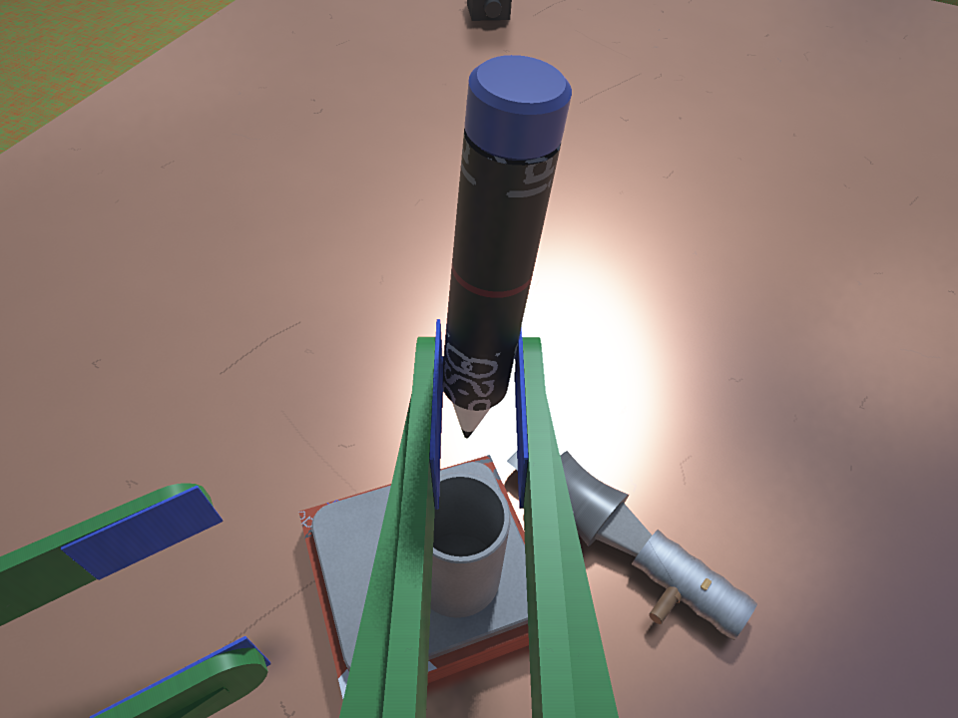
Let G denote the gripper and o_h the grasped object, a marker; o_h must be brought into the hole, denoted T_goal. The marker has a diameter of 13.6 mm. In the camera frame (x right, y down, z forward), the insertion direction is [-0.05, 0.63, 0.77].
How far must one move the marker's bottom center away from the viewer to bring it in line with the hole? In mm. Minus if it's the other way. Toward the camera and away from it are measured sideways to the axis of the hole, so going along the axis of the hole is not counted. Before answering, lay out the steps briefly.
Bottom at x=466, y=436, hole at x=460, y=515
Gap along the axis ≈ 25.3 mm
Pushed straight in, it lands at x=463, y=491
Its miss has a component of 23.8 px away from the viewer
Scale that way ≈ 3.65 px/mm
Offset = 23.8 / 3.65 = 6.5 mm
=> -6.5
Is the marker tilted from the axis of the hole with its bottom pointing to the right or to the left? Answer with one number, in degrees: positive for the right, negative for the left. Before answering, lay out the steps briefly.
Bottom at x=466, y=436
50 mm back along its center line: x=491, y=274
If it were straight, that would be at x=476, y=273
The difference has a component of 15.1 px to the right
At about 5.95 px/mm, that's 15.1 / 5.95 = 2.5 mm
Its rear end leans asin(2.5 / 50) = 3° that way, so its bottom points to the left
=> -3
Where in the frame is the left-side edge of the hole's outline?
x=417, y=512
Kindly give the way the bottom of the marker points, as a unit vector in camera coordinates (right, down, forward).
[-0.10, 0.63, 0.77]
